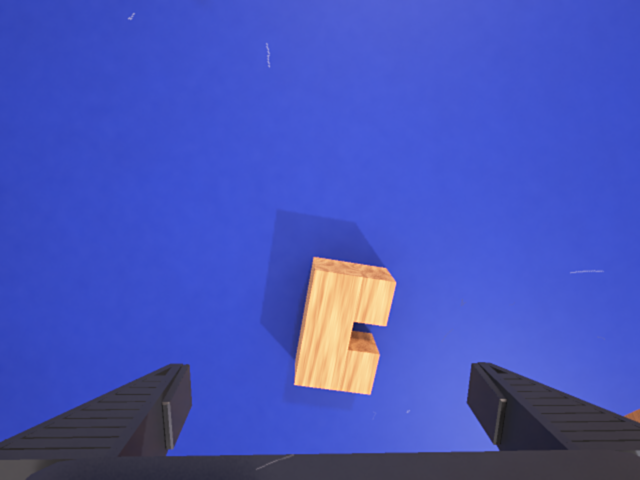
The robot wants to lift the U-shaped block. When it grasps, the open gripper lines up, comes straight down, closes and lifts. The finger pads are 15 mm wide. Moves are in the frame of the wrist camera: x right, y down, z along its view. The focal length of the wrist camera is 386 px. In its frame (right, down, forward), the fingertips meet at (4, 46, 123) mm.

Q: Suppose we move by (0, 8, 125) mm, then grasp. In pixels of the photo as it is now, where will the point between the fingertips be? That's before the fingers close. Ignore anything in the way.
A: (326, 323)

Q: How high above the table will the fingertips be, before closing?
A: 6 mm

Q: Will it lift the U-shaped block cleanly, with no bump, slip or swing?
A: Yes
